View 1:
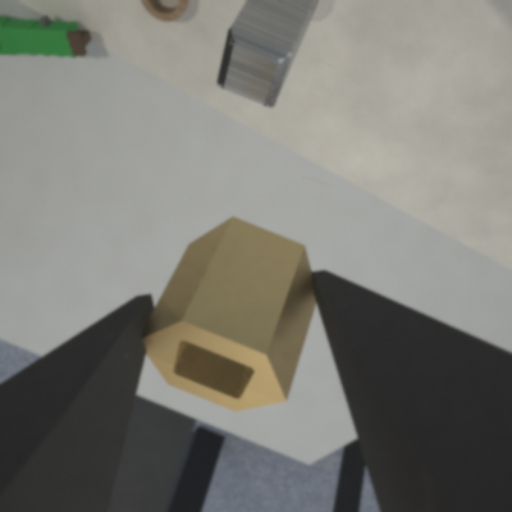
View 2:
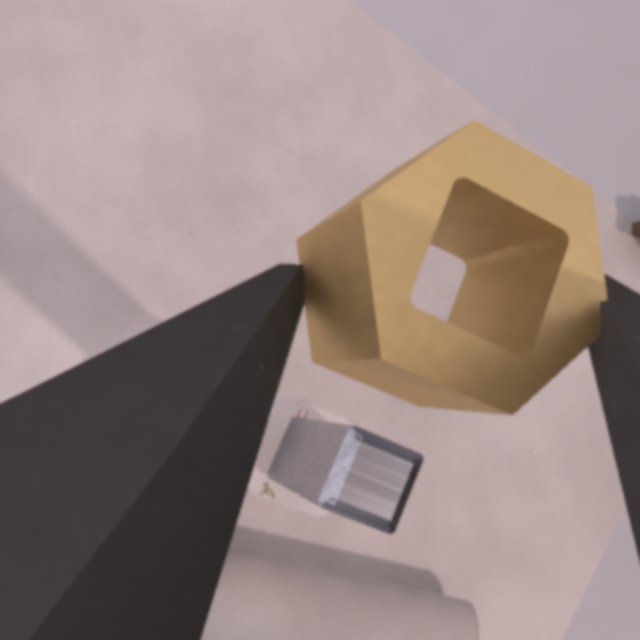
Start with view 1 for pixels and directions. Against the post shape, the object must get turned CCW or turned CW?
CW
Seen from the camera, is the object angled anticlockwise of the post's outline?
Yes
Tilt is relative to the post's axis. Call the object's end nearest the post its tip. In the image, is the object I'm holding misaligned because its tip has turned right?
Yes
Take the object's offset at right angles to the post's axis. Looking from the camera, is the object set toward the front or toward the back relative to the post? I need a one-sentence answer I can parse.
It is set toward the back.
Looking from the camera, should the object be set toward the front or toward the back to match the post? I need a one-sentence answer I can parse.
It should be set toward the front.
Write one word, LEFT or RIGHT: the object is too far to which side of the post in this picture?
RIGHT
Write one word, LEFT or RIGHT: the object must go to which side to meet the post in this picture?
LEFT
